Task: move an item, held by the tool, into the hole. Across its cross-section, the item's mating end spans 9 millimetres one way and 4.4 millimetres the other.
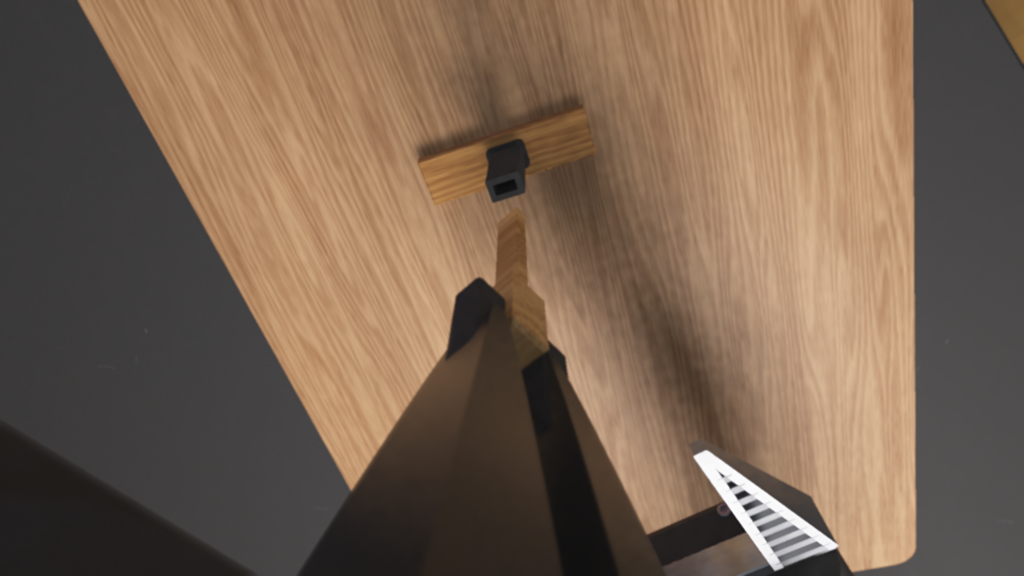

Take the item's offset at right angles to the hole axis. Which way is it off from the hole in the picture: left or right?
Right
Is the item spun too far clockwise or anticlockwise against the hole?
anticlockwise
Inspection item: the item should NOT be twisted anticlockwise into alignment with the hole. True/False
True
